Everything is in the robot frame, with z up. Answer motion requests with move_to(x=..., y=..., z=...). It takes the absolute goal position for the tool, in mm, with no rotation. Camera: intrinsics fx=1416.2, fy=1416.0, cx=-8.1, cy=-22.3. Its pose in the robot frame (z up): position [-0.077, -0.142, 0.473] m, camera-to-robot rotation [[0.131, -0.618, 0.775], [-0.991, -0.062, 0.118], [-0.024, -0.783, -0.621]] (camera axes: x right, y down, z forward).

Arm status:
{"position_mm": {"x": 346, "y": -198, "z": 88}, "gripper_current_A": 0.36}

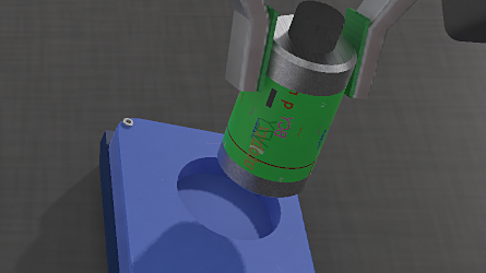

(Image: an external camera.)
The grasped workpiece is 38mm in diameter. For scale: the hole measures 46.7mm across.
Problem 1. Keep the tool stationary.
move_to(x=346, y=-198, z=88)
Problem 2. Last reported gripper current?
0.36 A
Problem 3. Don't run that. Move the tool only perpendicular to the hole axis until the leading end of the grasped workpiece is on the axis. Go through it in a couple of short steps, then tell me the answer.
Now at {"x": 346, "y": -198, "z": 88}
Move by {"x": 6, "y": 4, "z": 1}
x: 346 + 6 = 352
y: -198 + 4 = -194
z: 88 + 1 = 89
=> move_to(x=352, y=-194, z=89)
